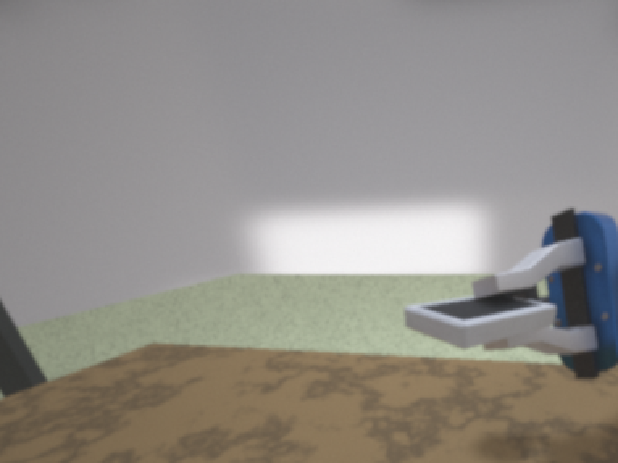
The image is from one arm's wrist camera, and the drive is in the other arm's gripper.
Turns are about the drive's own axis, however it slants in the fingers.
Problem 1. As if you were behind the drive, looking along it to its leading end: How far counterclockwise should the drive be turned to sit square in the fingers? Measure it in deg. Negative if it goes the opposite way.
-19
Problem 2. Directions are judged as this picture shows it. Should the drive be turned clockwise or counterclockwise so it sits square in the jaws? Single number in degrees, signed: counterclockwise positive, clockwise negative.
+19
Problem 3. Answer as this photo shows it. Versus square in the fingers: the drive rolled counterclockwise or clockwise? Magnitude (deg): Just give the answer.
19° clockwise
